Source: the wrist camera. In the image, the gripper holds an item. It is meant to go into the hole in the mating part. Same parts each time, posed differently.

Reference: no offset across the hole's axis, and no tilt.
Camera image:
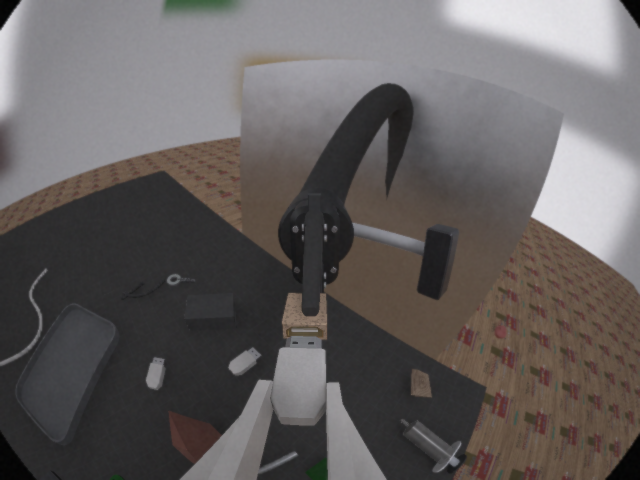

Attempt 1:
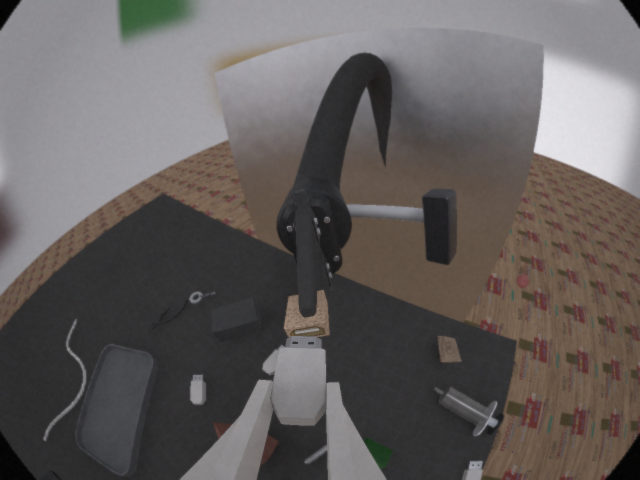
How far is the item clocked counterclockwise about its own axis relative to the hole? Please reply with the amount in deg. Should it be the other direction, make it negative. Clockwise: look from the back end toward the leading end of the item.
-14
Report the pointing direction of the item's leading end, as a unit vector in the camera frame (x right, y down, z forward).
[0.00, -0.30, 0.95]

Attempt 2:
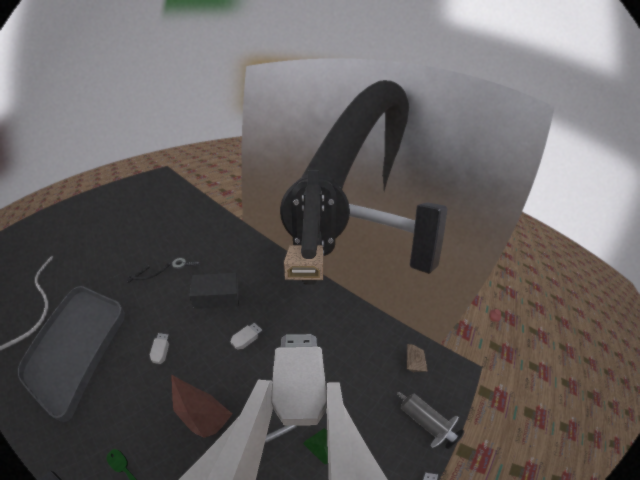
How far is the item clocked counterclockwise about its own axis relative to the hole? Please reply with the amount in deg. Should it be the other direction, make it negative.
0
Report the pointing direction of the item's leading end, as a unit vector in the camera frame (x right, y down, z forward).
[-0.07, -0.34, 0.94]

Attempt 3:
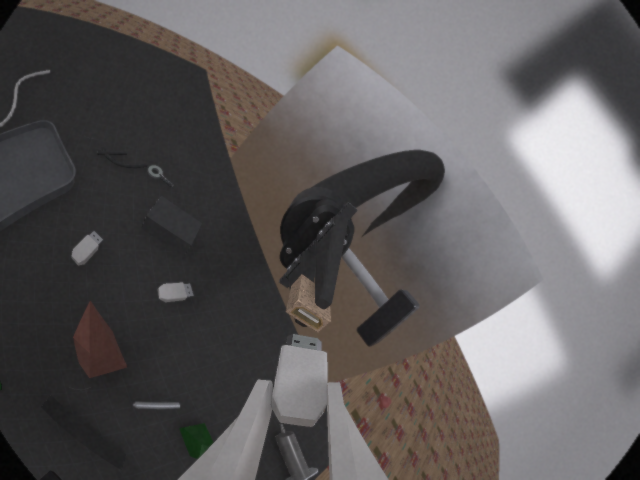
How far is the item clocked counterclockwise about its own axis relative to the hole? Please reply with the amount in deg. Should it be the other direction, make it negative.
28
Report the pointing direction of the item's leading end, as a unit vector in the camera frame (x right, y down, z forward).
[0.01, -0.31, 0.95]

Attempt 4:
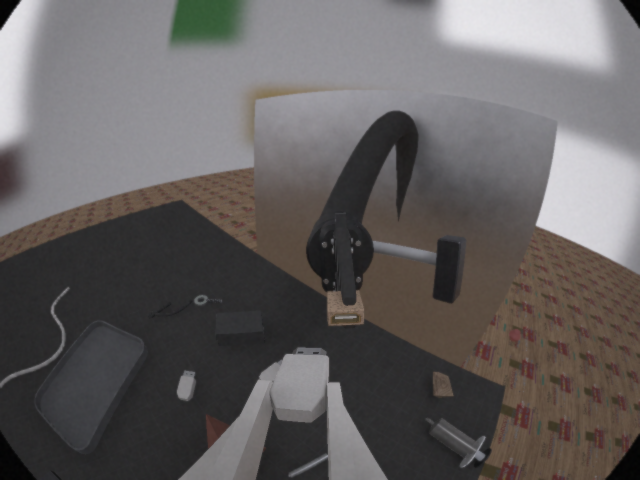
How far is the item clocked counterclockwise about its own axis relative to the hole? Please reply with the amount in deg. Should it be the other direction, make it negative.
0
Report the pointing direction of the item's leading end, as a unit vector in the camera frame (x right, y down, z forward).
[0.08, -0.04, 1.00]

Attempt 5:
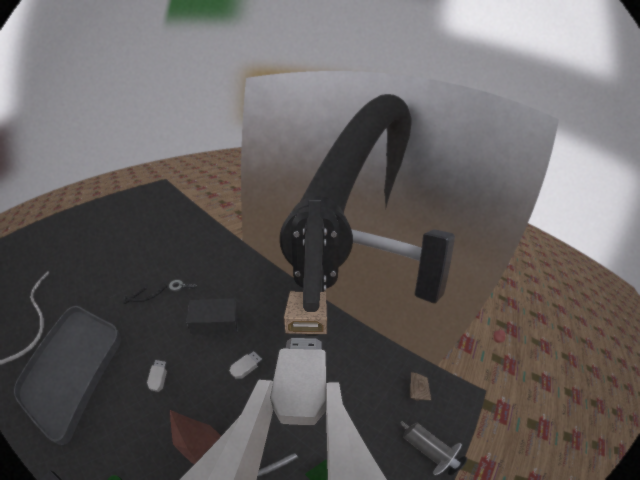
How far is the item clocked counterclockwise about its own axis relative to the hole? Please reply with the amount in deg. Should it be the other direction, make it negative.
0
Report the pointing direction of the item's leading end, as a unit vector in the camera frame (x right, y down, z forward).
[0.00, -0.25, 0.97]

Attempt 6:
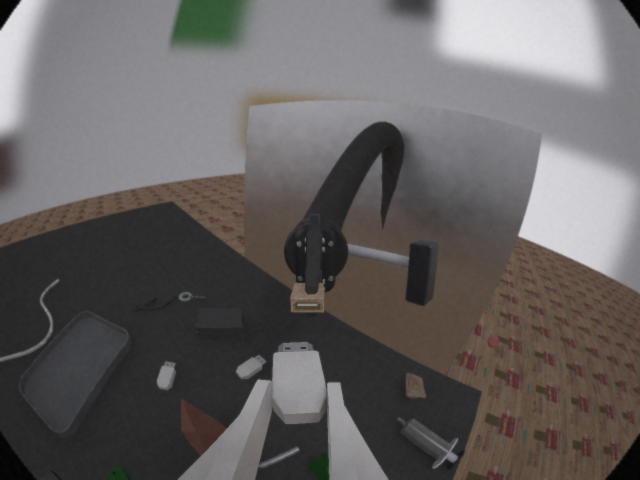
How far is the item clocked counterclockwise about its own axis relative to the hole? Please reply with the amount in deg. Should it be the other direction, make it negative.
-1
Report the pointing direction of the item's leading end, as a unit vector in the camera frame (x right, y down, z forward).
[-0.14, -0.16, 0.98]

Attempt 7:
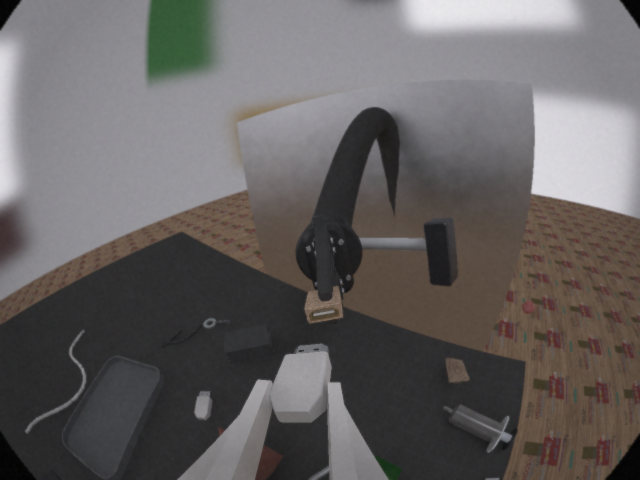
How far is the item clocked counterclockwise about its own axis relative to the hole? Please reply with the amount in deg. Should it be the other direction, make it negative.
-1
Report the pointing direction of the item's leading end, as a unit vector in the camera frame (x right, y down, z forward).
[0.11, -0.11, 0.99]
